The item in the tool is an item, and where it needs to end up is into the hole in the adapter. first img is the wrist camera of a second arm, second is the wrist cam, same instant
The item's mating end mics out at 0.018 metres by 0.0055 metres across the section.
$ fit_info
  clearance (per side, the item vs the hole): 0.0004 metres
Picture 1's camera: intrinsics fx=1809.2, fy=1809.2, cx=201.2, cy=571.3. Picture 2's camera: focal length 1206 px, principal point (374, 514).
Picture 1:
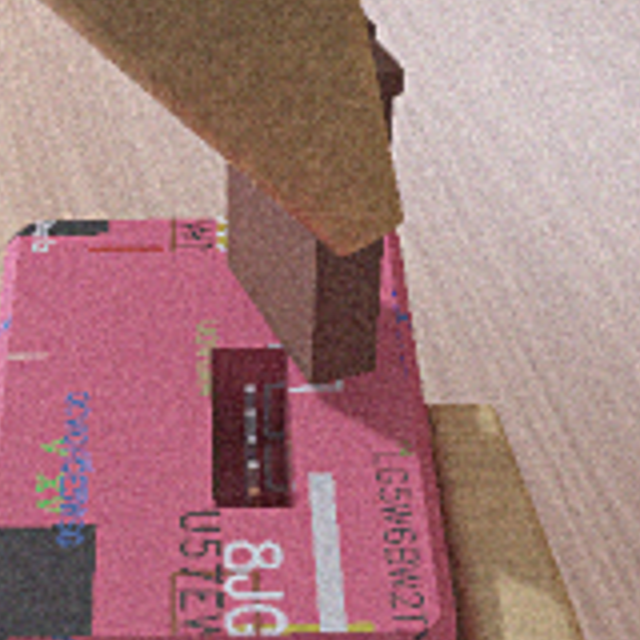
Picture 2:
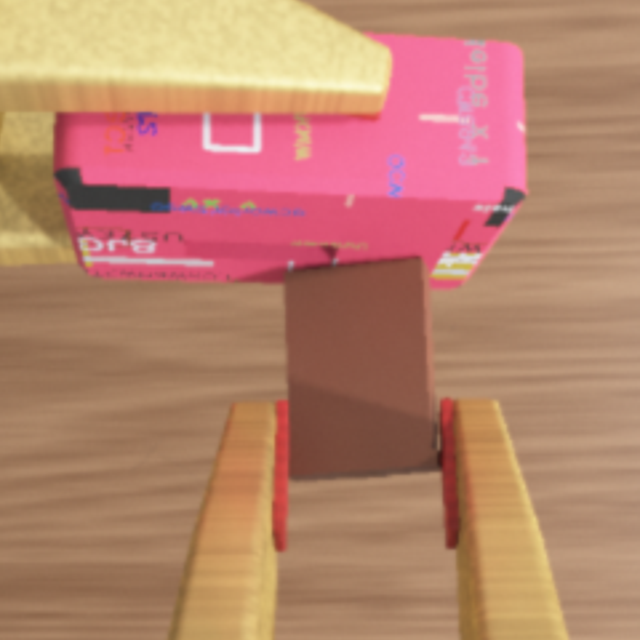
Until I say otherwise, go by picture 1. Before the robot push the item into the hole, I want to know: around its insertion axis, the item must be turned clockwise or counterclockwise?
Clockwise

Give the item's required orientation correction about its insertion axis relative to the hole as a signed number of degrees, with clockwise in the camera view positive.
20°

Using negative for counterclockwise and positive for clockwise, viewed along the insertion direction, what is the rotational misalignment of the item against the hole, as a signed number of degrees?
-20°

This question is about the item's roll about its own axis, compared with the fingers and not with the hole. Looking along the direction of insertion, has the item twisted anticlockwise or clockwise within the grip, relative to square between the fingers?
anticlockwise

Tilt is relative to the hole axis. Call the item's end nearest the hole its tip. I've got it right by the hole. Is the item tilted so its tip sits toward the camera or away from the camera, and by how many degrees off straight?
Tip toward the camera, 2°

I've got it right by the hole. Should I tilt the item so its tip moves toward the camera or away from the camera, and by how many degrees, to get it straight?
Tip away from the camera, 2°

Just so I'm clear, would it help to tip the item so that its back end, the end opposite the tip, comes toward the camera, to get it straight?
Yes

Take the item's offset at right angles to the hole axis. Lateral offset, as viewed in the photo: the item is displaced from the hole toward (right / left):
Right

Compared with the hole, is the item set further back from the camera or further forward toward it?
Further back
